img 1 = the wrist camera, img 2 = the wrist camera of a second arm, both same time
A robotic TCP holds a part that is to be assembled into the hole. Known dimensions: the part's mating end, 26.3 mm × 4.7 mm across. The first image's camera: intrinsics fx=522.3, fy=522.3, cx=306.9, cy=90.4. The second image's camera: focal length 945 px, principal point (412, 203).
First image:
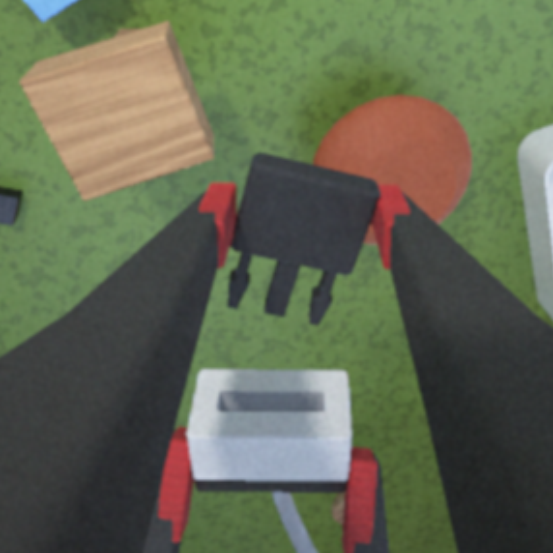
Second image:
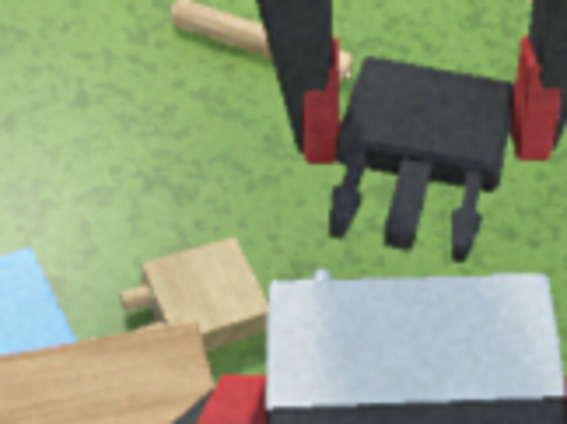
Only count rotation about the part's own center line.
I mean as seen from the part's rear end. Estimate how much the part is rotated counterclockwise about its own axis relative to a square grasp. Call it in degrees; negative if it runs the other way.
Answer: 1

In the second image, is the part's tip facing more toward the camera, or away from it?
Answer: toward
